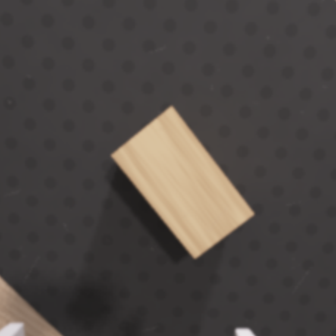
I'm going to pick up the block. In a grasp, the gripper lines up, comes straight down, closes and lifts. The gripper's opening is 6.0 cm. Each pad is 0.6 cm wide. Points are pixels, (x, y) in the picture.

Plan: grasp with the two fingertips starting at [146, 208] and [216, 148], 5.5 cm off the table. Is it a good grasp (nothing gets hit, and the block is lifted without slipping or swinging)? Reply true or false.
true
